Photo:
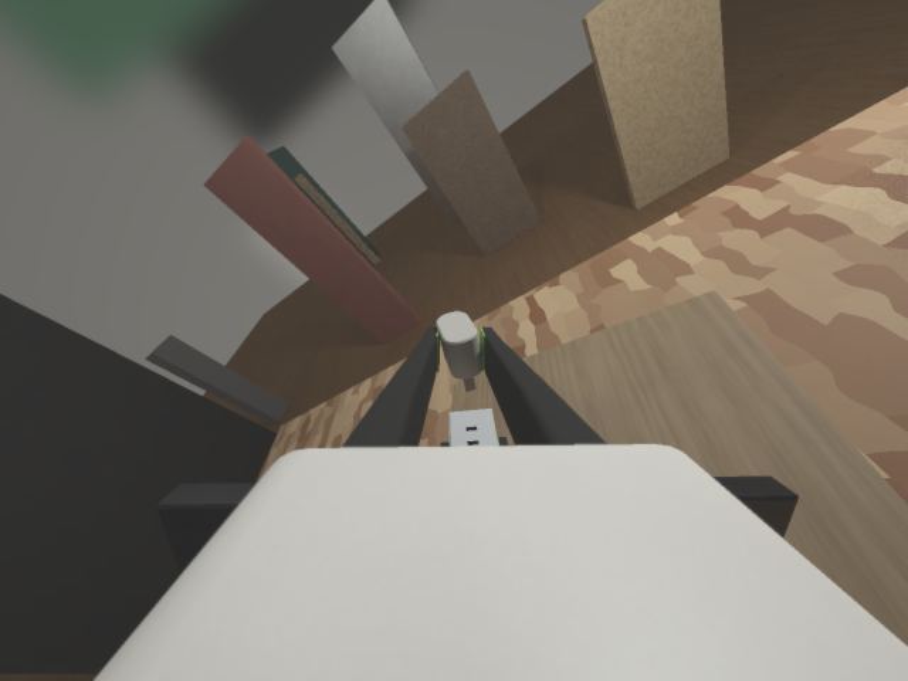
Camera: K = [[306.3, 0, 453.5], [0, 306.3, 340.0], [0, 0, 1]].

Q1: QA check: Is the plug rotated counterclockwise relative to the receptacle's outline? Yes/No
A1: Yes
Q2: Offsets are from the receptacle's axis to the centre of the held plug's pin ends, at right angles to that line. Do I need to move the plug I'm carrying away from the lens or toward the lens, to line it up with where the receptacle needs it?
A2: I need to move it away from the lens.
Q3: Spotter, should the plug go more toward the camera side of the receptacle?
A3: No
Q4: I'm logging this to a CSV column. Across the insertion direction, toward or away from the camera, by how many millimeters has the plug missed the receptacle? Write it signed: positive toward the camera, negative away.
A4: 4.9
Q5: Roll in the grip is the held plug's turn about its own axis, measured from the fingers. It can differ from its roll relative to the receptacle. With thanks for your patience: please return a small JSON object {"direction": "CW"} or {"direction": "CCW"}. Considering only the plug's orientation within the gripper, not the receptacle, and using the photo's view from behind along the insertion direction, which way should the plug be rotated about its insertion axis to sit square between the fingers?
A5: {"direction": "CW"}
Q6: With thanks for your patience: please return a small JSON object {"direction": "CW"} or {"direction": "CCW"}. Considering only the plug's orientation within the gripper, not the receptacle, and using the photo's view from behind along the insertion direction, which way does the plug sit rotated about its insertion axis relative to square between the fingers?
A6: {"direction": "CCW"}
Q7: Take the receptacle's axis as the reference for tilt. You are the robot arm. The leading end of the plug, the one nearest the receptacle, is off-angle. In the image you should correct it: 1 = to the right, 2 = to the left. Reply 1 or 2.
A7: 2
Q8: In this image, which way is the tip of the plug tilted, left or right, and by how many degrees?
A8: Right, 5 degrees
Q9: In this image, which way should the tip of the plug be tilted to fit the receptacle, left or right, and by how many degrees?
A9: Left, 5 degrees
